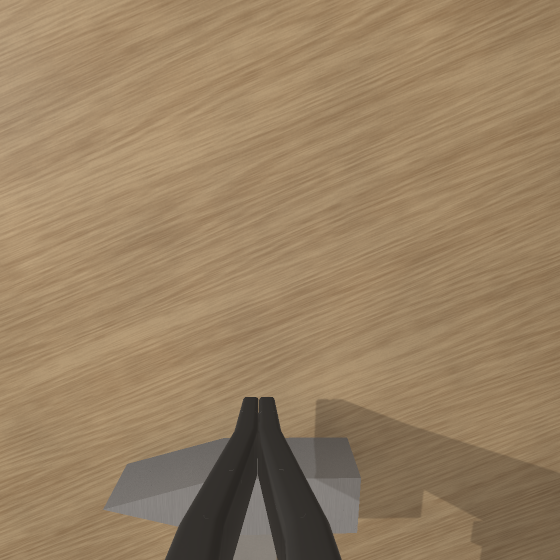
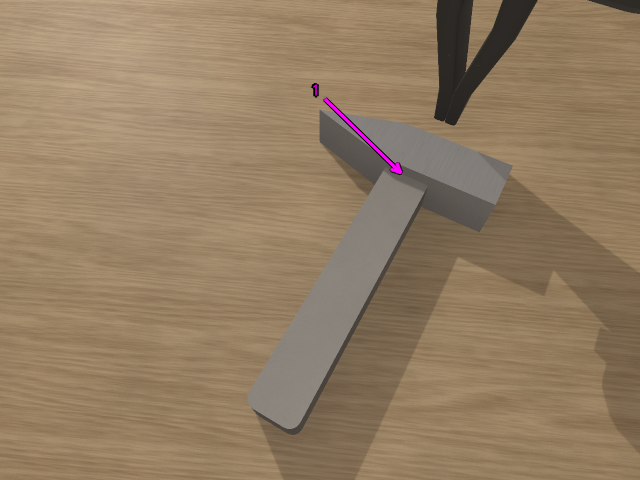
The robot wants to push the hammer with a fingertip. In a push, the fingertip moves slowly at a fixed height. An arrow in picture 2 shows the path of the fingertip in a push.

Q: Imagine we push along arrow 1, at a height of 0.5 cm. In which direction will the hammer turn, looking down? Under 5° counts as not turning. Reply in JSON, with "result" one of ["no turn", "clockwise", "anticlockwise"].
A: {"result": "anticlockwise"}
